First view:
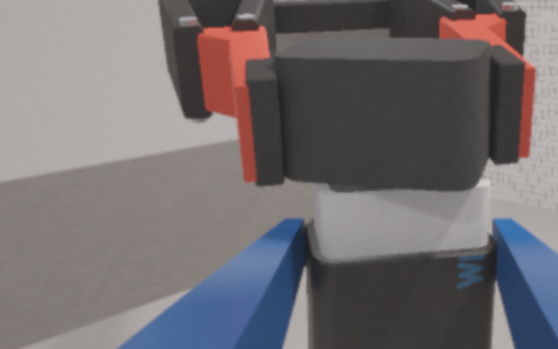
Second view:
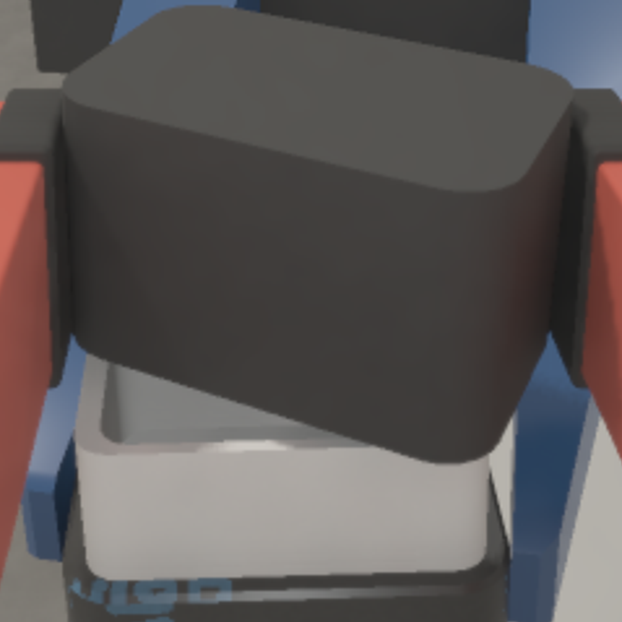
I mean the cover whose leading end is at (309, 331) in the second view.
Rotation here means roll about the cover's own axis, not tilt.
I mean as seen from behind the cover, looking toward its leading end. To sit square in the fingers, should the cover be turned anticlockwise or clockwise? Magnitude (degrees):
anticlockwise, 26°
